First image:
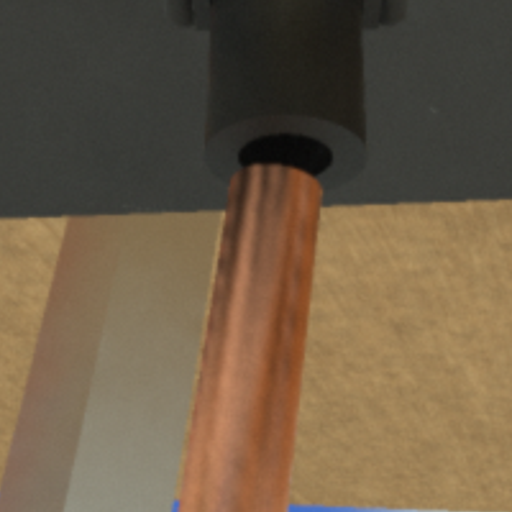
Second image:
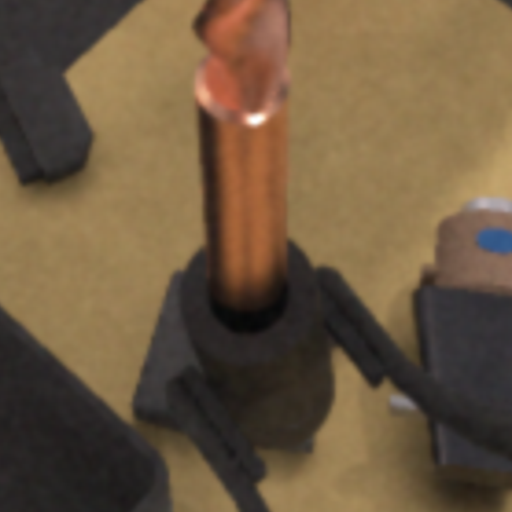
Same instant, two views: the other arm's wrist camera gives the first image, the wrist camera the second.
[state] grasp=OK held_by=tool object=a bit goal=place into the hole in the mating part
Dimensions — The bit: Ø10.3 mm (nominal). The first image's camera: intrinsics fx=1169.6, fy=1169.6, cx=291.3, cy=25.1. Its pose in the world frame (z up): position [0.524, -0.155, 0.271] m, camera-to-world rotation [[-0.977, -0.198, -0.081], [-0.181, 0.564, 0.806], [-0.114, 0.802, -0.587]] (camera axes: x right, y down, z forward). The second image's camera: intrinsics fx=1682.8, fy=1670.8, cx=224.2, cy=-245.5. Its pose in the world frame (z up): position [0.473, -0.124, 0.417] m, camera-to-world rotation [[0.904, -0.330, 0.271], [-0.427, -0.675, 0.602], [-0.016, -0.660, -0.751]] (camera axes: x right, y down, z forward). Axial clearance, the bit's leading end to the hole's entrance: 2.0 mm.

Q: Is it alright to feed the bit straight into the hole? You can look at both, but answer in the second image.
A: Not yet. Swing the bit's rear end 5.8° left and 2.2° towards the camera, pivoting on its leading end. Shift the bit 1.5 mm towards the camera. Then push it straight in.
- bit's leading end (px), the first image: (277, 179)
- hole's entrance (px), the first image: (285, 158)
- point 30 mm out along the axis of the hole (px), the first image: (283, 429)
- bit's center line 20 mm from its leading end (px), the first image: (254, 352)
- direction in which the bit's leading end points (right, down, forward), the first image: [0.11, -0.80, 0.59]
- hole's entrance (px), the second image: (248, 293)
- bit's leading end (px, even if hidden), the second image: (246, 276)
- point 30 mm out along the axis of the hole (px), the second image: (223, 203)
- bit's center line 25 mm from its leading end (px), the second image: (244, 187)
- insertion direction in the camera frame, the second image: [0.11, 0.61, 0.79]
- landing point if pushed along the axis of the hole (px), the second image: (248, 282)
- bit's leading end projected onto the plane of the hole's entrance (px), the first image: (277, 163)
